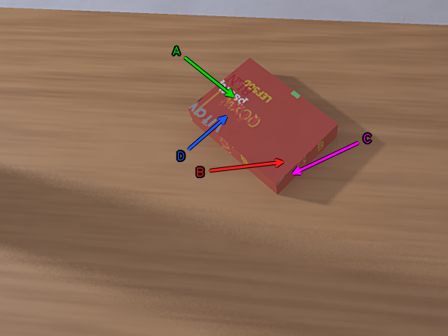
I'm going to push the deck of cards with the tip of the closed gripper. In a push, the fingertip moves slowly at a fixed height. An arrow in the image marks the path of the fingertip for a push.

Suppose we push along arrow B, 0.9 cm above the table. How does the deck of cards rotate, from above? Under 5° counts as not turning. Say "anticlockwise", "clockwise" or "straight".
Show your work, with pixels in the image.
The push goes from (210, 170) to (282, 162).
In the image, it goes mostly right.
The center of mass is at (262, 122).
The push's line passes below the center of mass.
Pushing right, below the center of mass, turns it counterclockwise.
Answer: anticlockwise
